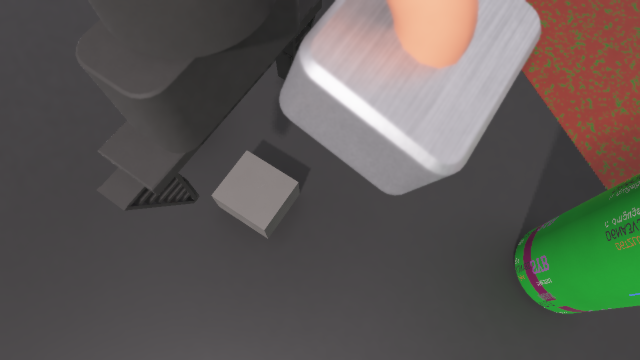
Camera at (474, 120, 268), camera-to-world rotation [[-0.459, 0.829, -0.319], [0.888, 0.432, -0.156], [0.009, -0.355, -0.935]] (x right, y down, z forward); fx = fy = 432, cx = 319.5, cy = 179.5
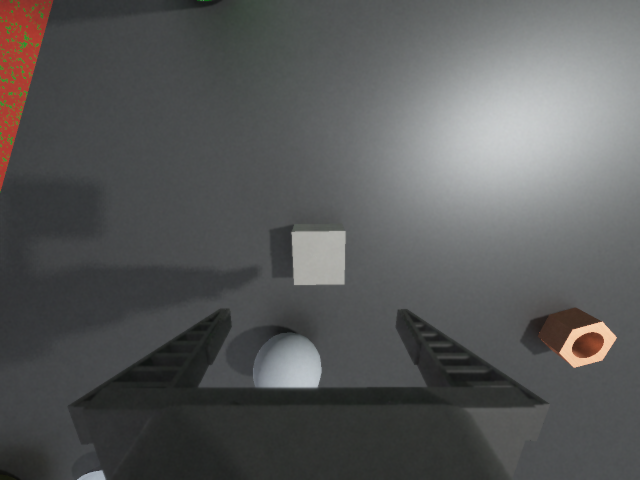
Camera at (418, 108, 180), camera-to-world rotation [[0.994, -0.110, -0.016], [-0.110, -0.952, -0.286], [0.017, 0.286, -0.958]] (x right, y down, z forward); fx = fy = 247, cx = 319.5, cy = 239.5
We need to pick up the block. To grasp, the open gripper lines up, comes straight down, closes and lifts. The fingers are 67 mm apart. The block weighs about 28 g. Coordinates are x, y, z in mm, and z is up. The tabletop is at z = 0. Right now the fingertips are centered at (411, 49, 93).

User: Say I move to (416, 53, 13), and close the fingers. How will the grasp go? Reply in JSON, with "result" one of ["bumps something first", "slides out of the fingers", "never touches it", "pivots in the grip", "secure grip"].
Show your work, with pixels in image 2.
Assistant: Open fingertips: (273, 246) and (367, 247)
Their height above the table: 13 mm
Way in: clear.
The fingers overlap it by 9 mm from their tips.
Width at the pads: 35 mm
Once gripped, the pads press on it head-on.
Weight: about 28 g
Center of mass: (318, 253), 5 mm horizontally from the middle of where it's gripped
The pads can hold that.
Answer: {"result": "secure grip"}
